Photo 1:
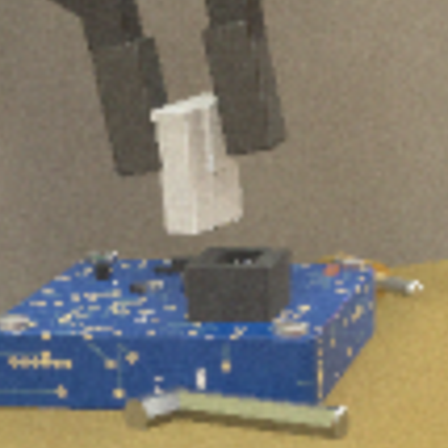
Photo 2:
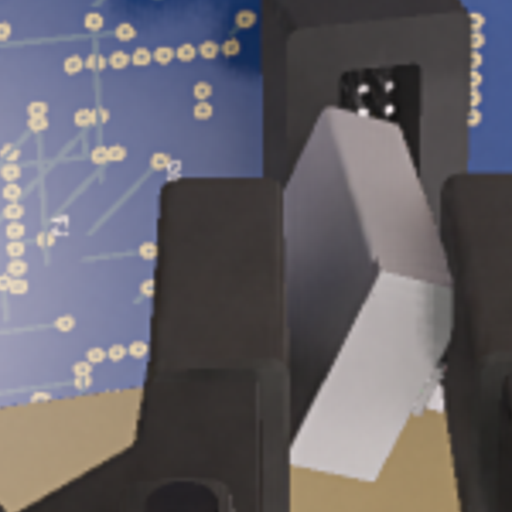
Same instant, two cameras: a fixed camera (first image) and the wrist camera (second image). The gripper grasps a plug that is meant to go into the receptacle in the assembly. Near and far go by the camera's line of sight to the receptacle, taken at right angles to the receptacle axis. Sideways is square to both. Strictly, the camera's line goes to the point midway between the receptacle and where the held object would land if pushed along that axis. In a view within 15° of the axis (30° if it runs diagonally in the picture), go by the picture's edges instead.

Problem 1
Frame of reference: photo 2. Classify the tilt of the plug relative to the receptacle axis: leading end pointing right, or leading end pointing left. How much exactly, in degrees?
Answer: right, 5 deg
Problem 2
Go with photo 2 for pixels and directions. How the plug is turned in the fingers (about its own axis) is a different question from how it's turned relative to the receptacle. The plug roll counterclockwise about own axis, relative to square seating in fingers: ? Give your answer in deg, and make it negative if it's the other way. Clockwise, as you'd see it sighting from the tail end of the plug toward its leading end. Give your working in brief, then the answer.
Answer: Across its leading end, its midline runs from x=285, y=185 to x=361, y=205
Square in the fingers, that would run from x=282, y=199 to x=364, y=191
So it's rolled about 23° clockwise
=> -23
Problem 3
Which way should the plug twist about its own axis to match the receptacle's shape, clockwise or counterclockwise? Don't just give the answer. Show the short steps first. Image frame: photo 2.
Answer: Across its leading end, its midline runs from x=285, y=185 to x=361, y=205
Matched to the receptacle, that would run from x=282, y=199 to x=364, y=192
So it's rolled about 22° clockwise
=> counterclockwise
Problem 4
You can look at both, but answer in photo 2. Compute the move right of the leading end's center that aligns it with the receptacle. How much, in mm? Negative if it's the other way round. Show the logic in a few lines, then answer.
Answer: Leading end at x=323, y=195, receptacle at x=379, y=154
Gap along the axis ≈ 6.4 mm
Pushed straight in, it lands at x=307, y=160
Its miss has a component of 67.1 px left
Scale that way ≈ 10.84 px/mm
Offset = 67.1 / 10.84 = 6.2 mm
=> +6.2
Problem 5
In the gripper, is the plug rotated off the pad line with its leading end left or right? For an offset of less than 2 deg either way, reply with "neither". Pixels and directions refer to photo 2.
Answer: left
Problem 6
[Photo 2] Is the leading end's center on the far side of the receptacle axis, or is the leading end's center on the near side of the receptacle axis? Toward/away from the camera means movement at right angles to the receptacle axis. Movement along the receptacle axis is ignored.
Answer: near side
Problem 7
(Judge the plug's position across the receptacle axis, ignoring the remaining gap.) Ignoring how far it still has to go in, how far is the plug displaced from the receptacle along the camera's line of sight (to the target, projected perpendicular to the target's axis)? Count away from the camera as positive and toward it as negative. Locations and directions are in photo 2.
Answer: -3.0 mm
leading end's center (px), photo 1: x=205, y=225
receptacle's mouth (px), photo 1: x=238, y=257
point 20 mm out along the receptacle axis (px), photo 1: x=237, y=160
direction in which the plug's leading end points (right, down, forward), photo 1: [0.06, 0.96, 0.28]
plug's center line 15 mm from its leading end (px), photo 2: x=354, y=299
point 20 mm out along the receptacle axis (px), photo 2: x=441, y=272
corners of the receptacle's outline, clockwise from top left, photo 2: x=339, y=71, x=422, y=62, x=417, y=233, x=337, y=244
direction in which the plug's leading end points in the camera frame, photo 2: [-0.17, -0.46, 0.87]
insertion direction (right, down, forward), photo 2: [-0.24, -0.40, 0.89]
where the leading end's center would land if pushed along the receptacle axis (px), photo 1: x=205, y=256
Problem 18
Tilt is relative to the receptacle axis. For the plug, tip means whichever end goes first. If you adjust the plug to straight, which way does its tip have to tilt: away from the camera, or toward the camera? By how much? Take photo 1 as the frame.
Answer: Toward the camera, 3 degrees
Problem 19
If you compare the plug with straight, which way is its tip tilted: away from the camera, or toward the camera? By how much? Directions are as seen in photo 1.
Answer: Away from the camera, 3 degrees
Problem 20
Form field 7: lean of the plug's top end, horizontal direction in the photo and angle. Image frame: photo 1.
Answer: Left, 5°
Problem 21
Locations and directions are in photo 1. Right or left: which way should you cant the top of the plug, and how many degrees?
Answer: Right, 5 degrees
